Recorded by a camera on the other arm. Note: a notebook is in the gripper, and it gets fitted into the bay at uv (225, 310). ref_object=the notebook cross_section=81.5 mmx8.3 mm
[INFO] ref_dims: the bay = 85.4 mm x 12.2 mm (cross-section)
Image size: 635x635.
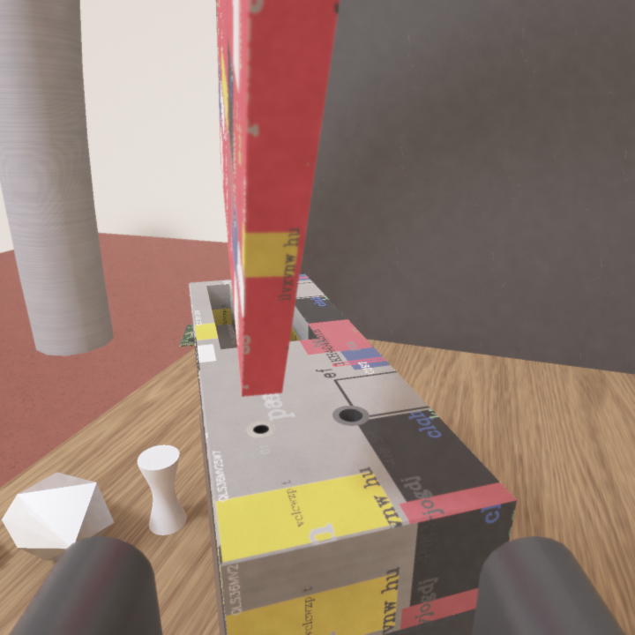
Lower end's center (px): (245, 259)
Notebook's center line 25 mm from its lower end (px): (247, 175)
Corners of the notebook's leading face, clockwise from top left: (224, 166), (244, 167), (276, 395), (246, 397)
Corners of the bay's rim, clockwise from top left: (206, 285), (229, 283), (252, 345), (220, 349)
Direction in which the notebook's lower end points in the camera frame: [-0.13, 0.62, 0.78]
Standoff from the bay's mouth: 46.9 mm
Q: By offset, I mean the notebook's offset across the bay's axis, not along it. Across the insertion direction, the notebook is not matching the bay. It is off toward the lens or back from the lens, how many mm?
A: Toward the lens, 92.1 mm.
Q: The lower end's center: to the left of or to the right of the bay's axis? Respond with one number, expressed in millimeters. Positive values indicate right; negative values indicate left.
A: 7.6
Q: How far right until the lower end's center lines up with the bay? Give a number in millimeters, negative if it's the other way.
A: -7.6
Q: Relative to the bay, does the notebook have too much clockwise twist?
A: Yes.
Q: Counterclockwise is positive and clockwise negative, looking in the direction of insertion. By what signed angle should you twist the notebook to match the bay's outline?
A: +4°
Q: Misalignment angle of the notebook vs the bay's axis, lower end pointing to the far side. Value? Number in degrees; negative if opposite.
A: 30
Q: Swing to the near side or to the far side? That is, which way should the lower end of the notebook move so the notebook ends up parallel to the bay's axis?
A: Near side
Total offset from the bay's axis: 92.4 mm
